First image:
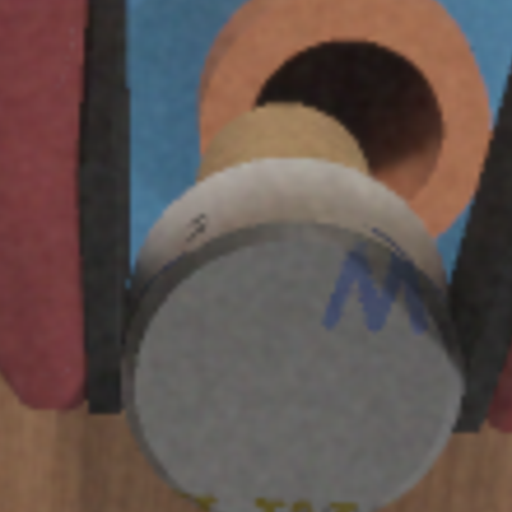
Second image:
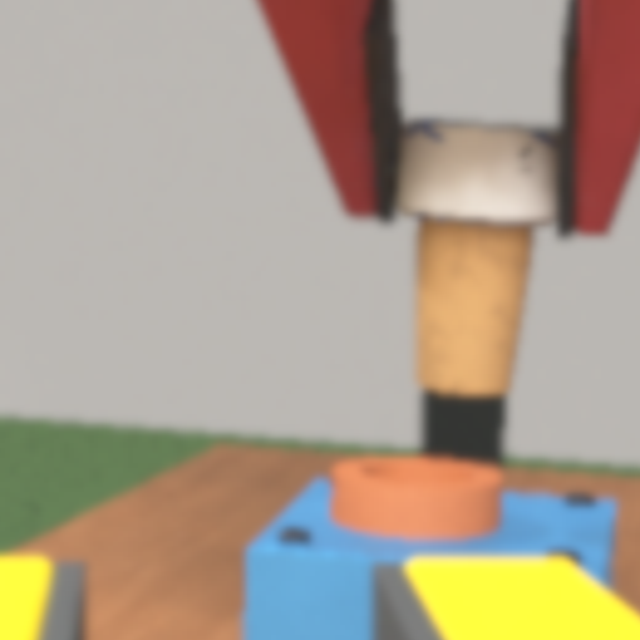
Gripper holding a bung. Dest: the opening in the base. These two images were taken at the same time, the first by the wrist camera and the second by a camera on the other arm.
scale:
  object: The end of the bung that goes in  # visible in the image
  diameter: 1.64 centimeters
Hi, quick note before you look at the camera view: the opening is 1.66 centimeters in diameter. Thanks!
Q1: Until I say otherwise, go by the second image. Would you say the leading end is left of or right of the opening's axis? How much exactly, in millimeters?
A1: right, 6 mm
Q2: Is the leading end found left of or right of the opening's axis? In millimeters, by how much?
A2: right, 6 mm
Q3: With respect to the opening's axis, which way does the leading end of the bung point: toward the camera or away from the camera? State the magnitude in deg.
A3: away, 0.1°
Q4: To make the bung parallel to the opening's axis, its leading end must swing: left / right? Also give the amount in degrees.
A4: right, 2.3°
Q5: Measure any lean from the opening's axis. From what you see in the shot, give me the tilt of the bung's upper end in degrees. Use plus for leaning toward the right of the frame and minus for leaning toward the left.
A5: 2.3°
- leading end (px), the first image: (283, 186)
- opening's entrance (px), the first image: (345, 134)
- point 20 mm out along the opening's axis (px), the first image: (365, 220)
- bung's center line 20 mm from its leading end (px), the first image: (287, 283)
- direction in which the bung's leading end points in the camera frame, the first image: [-0.02, -0.47, 0.88]
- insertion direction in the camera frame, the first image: [-0.06, -0.47, 0.88]
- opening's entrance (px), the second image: (417, 472)
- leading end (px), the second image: (462, 386)
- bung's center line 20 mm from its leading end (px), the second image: (474, 248)
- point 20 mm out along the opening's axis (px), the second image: (422, 337)
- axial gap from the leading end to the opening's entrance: 13 mm
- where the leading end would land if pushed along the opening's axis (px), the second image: (458, 475)
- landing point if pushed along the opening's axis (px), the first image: (274, 132)
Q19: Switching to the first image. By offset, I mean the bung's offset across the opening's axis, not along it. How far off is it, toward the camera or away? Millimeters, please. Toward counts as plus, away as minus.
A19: +1 mm
